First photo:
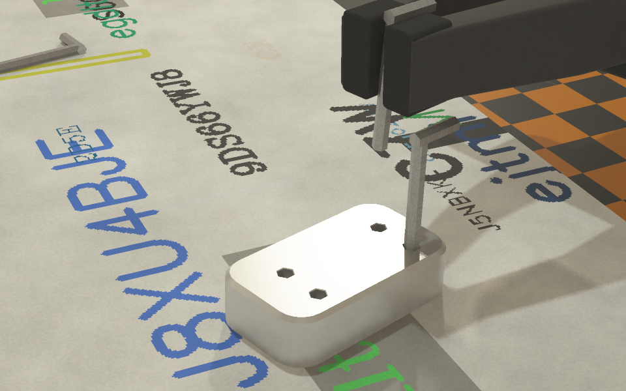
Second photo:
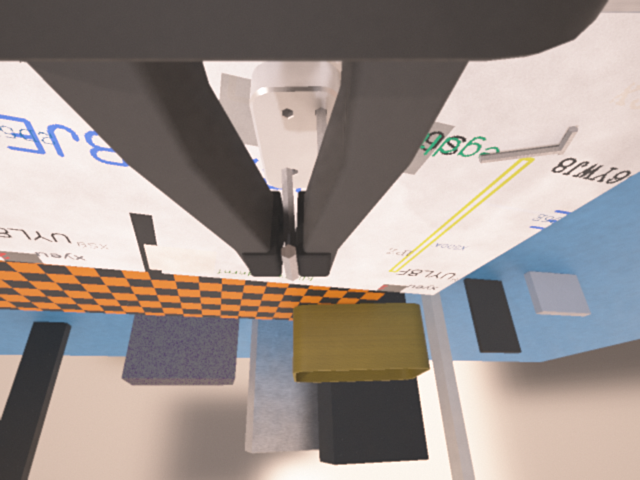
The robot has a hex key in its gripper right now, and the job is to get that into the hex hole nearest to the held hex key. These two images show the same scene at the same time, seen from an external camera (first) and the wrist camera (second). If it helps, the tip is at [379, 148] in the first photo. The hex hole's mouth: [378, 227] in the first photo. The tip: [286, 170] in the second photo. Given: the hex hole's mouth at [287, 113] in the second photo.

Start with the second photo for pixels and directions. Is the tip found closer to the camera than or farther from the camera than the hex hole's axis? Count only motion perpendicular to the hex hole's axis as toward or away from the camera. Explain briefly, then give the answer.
The second photo: tip at [286, 170], hex hole at [287, 113]
The first photo: tip at [379, 148], hex hole at [378, 227]
Let g be the gap along the axis, d the offset away from the second photo's camera, and s the offset to the right in the second photo
s ≈ 0.0 mm
In the second photo it looks 20.4 mm out along the axis: 0.68 g + 0.73 d = 20.4
In the first photo it looks 23.2 mm out along the axis: 0.85 g - 0.35 d - 0.39 s = 23.2
Solving: g = 28.0 mm, d = 1.8 mm
Final answer: Farther
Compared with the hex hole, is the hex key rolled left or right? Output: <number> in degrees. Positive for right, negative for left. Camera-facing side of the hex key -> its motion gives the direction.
0
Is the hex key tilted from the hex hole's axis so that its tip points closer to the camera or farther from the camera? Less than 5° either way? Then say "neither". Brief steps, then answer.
Tip at [286, 170]
30 mm back along its center line: [290, 240]
If it were straight, that would be at [285, 241]
The difference has a component of 0.8 px closer to the camera
At about 1.39 px/mm, that's 0.8 / 1.39 = 0.6 mm
Its rear end leans asin(0.6 / 30) = 1° that way, so its tip points farther from the camera
Final answer: neither
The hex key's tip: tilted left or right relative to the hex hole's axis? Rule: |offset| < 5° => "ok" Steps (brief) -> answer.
Tip at [286, 170]
30 mm back along its center line: [290, 240]
If it were straight, that would be at [285, 241]
The difference has a component of 4.5 px right
At about 2.98 px/mm, that's 4.5 / 2.98 = 1.5 mm
Its rear end leans asin(1.5 / 30) = 3° that way, so its tip points left
Final answer: ok
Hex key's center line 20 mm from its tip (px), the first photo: [386, 86]
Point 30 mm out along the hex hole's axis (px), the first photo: [384, 140]
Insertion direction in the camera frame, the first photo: [-0.03, 0.86, 0.50]
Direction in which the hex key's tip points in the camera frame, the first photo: [-0.07, 0.85, 0.53]
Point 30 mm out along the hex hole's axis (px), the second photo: [286, 172]
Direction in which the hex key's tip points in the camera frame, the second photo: [-0.08, -0.87, 0.48]
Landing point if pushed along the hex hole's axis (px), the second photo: [287, 116]
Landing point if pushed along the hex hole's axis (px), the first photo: [374, 229]
